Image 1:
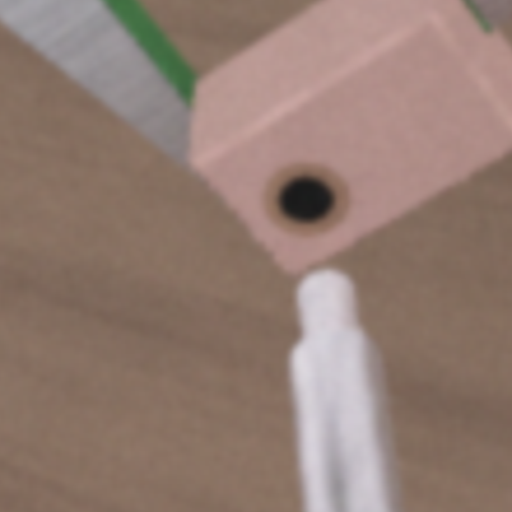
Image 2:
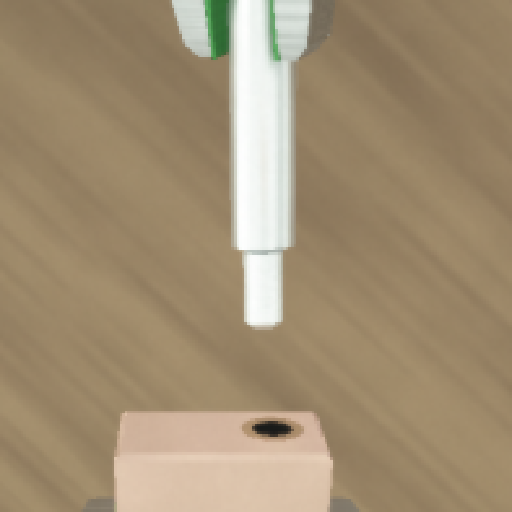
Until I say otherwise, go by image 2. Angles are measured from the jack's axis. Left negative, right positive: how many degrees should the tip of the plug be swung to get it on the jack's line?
-2°

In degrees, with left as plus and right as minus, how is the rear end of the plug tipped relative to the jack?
+2°

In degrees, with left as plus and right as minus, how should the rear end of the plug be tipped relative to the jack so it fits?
-2°

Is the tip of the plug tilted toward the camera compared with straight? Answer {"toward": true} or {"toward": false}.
{"toward": true}

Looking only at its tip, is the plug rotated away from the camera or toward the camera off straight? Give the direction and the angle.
Toward the camera, 5°

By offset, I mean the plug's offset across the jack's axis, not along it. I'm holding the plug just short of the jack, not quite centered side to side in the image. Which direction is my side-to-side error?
Leftward.

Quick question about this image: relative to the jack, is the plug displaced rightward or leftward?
It's displaced leftward.

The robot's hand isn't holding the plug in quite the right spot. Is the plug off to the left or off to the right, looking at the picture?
It's off to the left.
